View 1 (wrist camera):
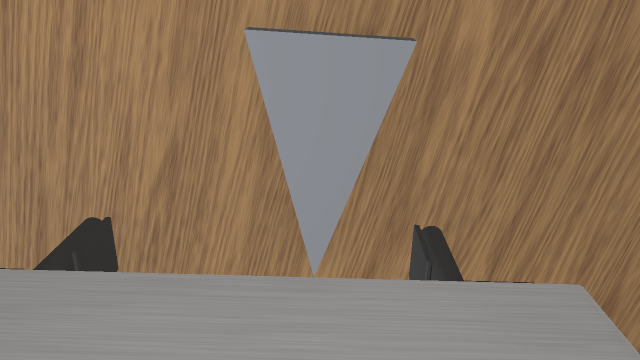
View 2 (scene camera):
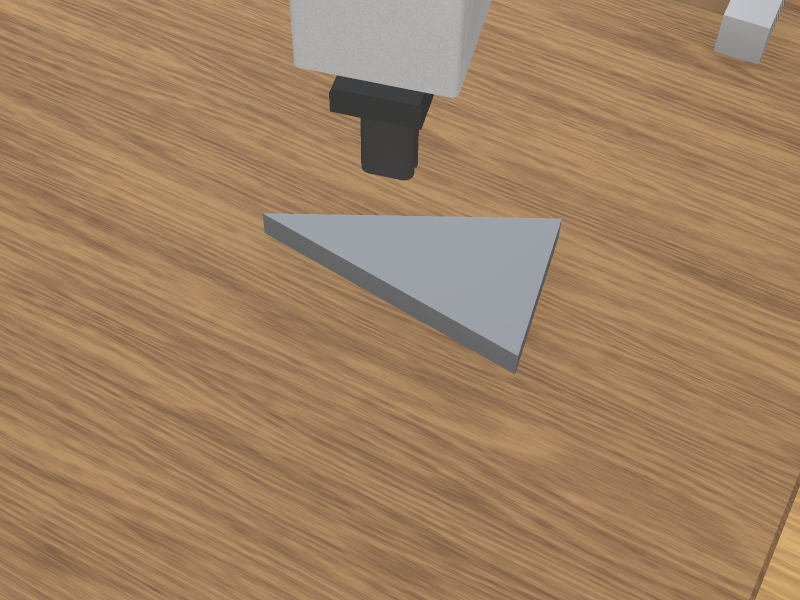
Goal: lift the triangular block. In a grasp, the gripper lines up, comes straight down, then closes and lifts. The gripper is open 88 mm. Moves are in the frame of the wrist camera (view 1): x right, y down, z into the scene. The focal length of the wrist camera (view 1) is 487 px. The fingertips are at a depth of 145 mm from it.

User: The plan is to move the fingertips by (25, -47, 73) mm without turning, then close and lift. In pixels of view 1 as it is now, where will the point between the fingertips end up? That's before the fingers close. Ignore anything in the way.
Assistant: (338, 120)

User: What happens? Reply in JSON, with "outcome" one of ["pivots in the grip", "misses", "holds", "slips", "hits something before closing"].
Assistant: {"outcome": "holds"}
